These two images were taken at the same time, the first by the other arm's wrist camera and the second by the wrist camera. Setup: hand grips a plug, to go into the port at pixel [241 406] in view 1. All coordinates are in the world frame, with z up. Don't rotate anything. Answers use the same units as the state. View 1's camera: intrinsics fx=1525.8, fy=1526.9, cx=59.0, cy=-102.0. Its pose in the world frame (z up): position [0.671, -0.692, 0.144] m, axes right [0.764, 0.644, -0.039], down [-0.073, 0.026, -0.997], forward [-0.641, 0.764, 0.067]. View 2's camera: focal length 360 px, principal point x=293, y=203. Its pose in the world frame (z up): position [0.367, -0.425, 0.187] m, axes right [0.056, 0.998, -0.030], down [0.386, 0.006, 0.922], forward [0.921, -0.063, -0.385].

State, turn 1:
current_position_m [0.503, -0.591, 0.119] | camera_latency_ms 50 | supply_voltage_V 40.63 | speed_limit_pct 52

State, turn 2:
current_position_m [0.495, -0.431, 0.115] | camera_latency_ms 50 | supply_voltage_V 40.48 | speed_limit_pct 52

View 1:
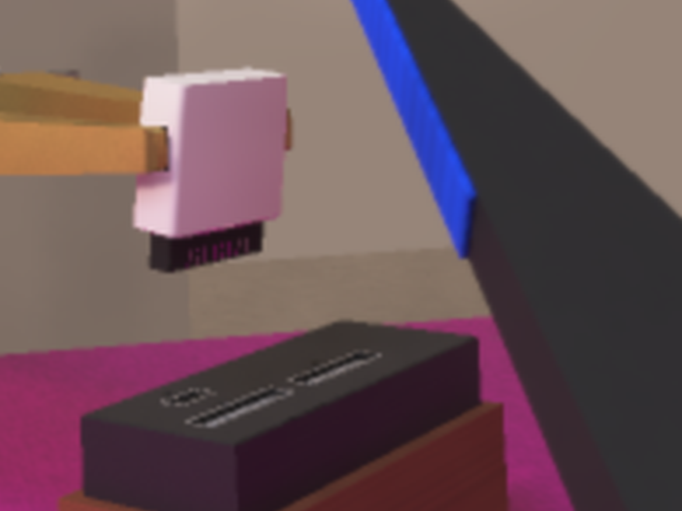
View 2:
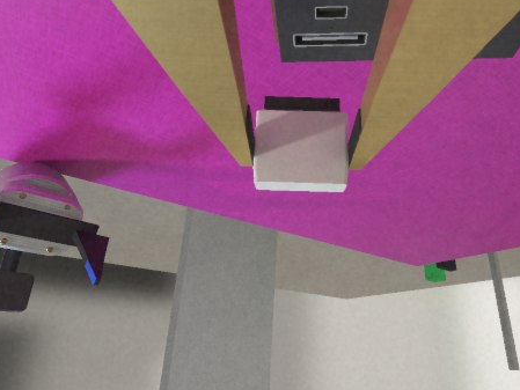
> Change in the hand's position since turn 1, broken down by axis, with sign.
[-0.008, 0.160, -0.004]
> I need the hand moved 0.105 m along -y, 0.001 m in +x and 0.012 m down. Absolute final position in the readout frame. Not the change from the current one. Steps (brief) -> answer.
Now at [0.495, -0.431, 0.115]
Move by [0.001, -0.105, -0.012]
x: 0.495 + 0.001 = 0.496
y: -0.431 - 0.105 = -0.536
z: 0.115 - 0.012 = 0.103
Final answer: [0.496, -0.536, 0.103]
